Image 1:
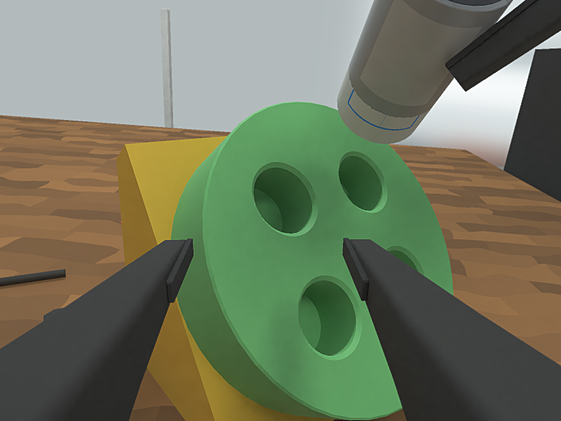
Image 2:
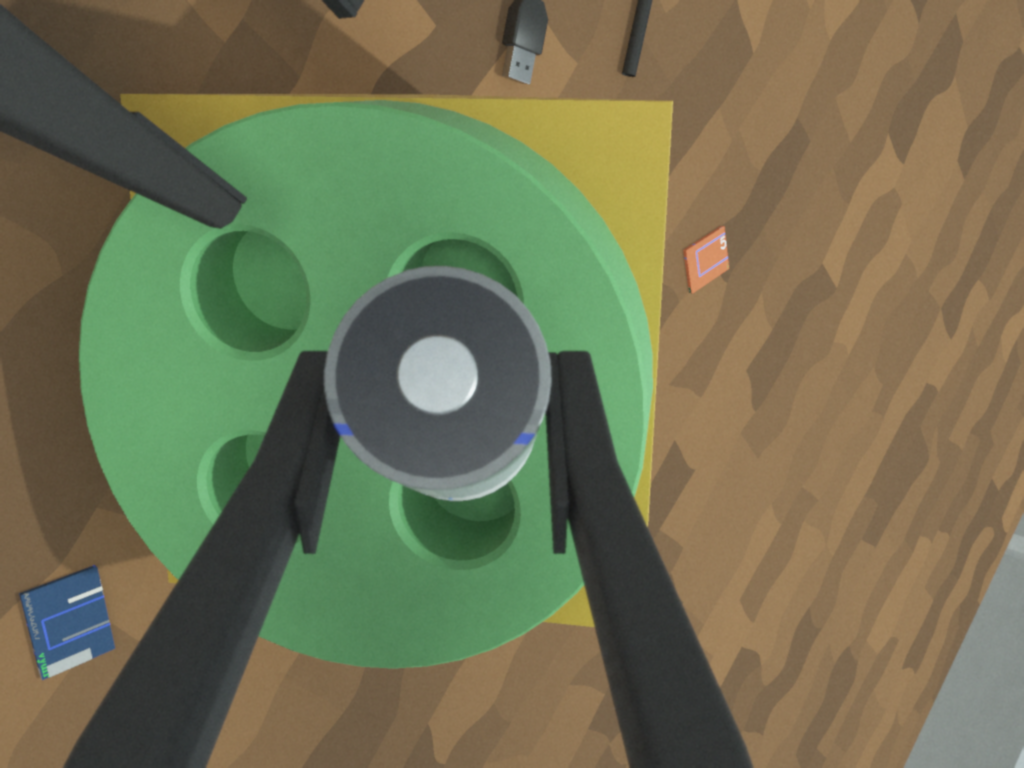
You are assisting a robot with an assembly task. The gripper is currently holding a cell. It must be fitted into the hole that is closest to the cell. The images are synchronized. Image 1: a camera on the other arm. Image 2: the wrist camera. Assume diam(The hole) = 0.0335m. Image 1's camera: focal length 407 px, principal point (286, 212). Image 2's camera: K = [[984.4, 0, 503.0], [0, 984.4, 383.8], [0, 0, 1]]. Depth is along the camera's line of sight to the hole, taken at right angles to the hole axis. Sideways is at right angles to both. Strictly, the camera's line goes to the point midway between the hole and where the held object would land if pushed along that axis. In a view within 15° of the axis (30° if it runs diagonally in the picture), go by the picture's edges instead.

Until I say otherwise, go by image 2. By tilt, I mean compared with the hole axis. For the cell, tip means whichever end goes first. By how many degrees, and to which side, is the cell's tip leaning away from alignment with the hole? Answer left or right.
9.4 degrees, left
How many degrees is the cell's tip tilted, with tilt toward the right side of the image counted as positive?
-9.4°
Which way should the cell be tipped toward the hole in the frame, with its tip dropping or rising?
rising
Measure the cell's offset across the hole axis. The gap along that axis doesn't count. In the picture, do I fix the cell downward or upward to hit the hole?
Fix it upward in the picture.
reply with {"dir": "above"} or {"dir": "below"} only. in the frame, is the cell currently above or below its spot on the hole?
{"dir": "below"}
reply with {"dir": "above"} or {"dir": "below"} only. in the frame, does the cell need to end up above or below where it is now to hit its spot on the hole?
{"dir": "above"}
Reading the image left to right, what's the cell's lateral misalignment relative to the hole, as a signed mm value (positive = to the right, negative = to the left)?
+14 mm
